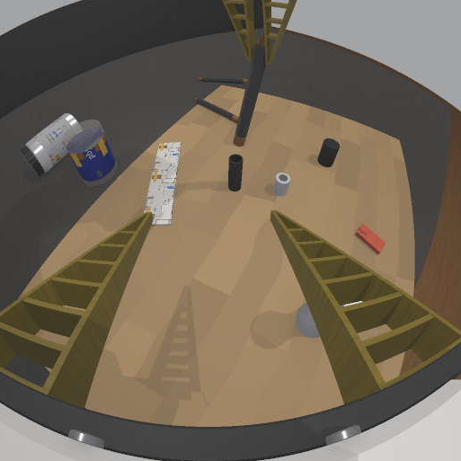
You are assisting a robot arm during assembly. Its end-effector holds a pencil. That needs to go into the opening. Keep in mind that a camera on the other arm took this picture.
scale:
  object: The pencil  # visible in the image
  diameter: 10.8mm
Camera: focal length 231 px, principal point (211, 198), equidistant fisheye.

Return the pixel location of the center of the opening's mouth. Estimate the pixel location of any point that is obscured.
(235, 158)
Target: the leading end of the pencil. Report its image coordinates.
(238, 143)
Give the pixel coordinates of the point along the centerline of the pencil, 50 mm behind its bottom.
(249, 98)
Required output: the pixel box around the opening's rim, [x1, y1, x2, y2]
[230, 154, 241, 162]
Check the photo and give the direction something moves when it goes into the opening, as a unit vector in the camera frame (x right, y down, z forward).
[0.04, 0.63, 0.78]
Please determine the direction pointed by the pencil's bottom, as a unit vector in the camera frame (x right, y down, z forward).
[-0.10, 0.55, 0.83]
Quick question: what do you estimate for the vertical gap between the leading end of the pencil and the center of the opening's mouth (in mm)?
18.1 mm
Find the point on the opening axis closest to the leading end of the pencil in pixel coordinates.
(236, 144)
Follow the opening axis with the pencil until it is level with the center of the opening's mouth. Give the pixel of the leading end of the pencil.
(237, 157)
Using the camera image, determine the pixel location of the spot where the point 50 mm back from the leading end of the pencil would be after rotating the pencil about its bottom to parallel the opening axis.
(240, 95)
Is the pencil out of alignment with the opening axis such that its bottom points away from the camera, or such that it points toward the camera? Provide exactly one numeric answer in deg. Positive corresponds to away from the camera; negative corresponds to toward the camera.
5
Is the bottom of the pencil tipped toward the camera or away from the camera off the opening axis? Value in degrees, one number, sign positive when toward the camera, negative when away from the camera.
-5
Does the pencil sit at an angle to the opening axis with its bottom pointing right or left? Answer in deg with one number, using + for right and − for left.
-9
